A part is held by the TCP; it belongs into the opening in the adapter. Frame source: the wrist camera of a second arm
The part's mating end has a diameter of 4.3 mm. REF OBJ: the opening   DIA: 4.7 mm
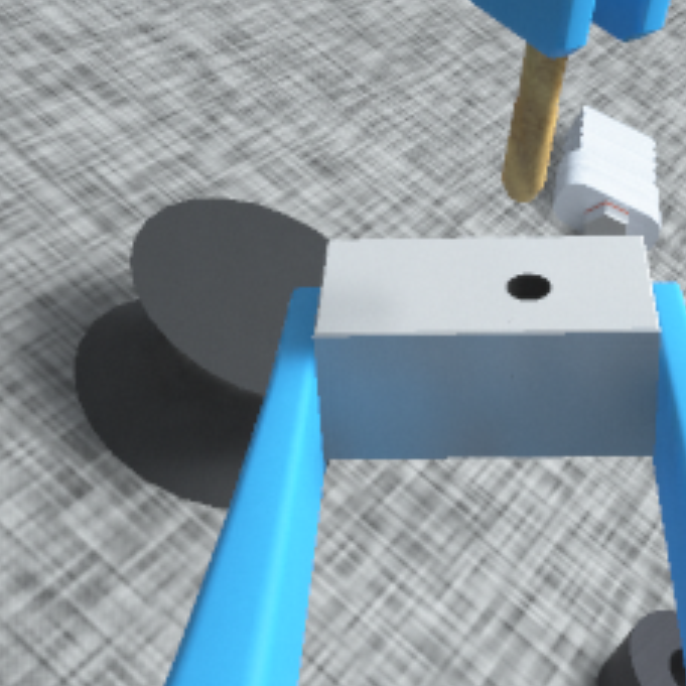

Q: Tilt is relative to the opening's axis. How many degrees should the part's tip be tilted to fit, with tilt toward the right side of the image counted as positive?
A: 9°

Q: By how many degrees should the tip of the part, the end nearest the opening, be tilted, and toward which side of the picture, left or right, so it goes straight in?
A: 9° to the right

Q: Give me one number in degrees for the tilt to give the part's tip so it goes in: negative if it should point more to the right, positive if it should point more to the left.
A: -9°

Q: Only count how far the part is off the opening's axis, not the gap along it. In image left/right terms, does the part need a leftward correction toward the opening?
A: No
